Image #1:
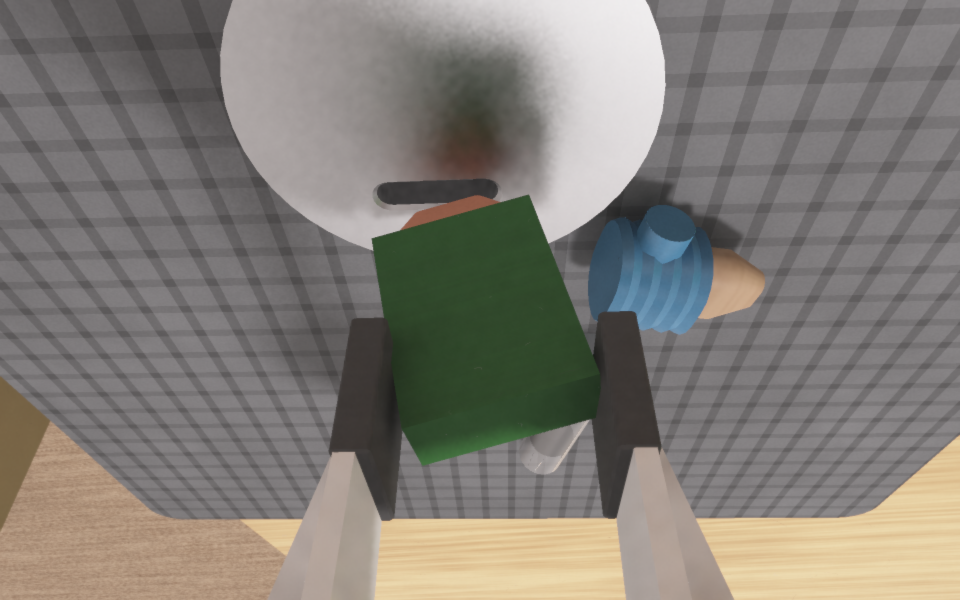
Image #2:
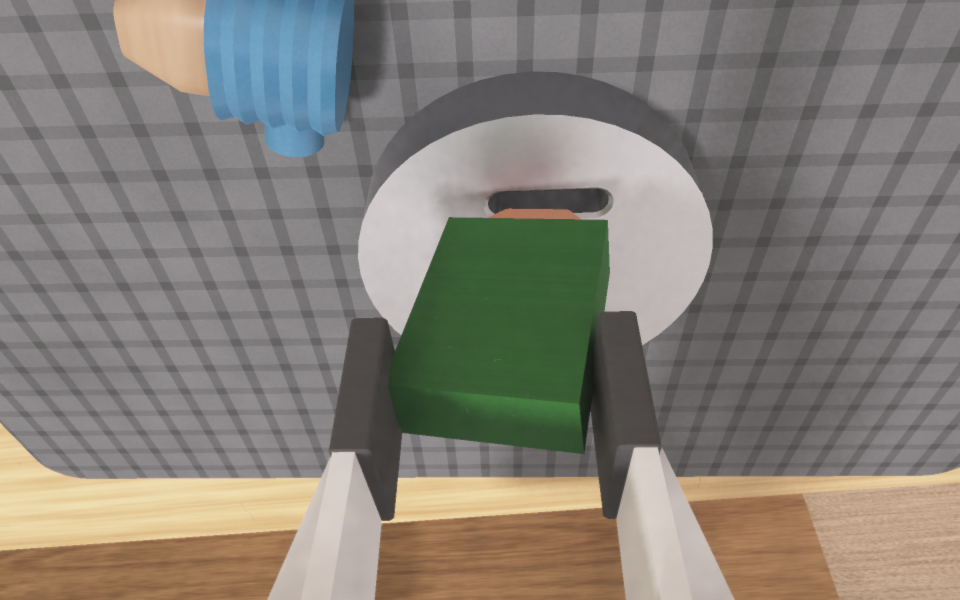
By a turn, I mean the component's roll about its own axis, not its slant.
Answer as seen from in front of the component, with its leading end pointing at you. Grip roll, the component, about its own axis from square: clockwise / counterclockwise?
clockwise

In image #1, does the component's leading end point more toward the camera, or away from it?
away

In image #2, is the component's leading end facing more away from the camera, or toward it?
away

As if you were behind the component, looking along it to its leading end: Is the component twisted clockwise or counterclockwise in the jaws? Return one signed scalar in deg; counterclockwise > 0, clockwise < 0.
+6.7

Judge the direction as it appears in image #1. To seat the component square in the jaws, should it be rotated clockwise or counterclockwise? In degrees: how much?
6.7° clockwise
